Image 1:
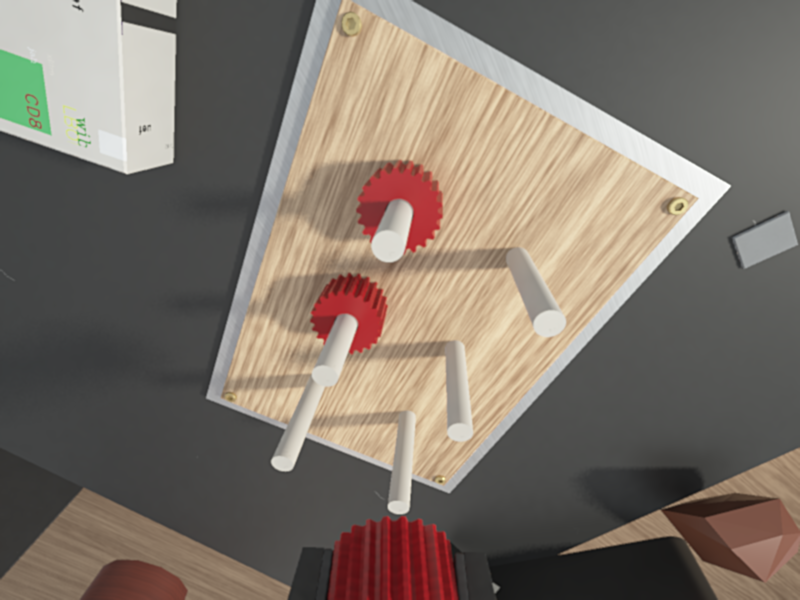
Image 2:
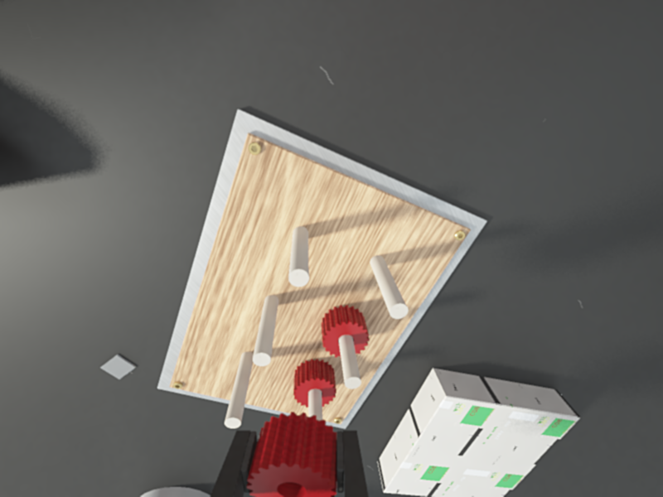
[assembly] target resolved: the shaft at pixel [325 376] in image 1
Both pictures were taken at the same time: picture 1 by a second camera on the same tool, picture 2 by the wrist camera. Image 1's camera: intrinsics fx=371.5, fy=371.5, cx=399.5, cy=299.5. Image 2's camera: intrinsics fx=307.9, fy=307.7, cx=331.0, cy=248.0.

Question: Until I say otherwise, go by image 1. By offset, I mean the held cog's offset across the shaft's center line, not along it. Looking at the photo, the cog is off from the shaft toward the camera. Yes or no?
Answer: No
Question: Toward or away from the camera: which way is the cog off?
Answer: Away from the camera
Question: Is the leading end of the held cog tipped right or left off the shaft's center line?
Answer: left
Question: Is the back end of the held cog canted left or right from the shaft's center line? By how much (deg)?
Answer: 7° right
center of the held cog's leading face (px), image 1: [392, 550]
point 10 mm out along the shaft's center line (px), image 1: [316, 397]
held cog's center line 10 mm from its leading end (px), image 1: [392, 597]
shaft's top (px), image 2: [352, 383]
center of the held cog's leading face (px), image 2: [299, 437]
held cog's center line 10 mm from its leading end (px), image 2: [295, 465]
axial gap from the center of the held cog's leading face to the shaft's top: 40 mm
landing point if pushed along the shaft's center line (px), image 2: [300, 357]
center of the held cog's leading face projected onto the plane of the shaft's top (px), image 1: [404, 427]
